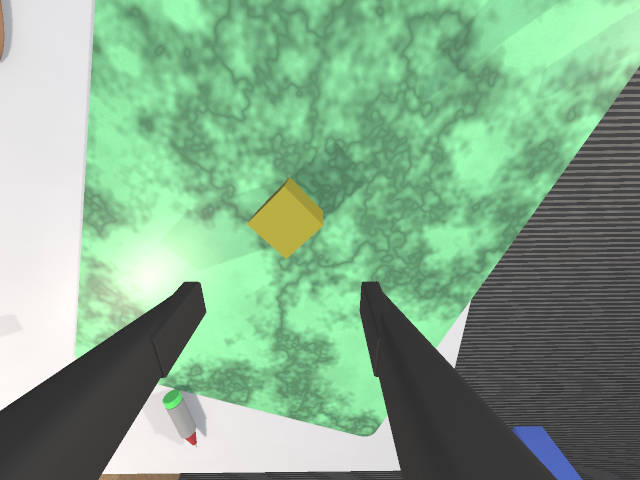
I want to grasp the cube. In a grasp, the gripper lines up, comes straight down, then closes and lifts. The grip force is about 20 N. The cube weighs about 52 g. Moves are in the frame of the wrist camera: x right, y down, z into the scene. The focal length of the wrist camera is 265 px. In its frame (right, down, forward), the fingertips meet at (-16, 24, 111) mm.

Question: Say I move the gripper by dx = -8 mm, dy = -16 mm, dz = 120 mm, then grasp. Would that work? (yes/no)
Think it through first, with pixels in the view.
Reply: Open fingertips: (255, 249) and (330, 249)
Their height above the table: 8 mm
Way in: clear.
The fingers overlap it by 31 mm from their tips.
They only catch its edge, so the first finger pushes it aside.
Answer: no

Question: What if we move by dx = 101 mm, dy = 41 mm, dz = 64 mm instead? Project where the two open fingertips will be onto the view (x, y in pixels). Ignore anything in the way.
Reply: (399, 339) and (498, 339)

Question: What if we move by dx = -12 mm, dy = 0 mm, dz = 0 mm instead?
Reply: (176, 297) and (332, 297)

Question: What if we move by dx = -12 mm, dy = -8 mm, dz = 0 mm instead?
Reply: (175, 279) and (332, 278)
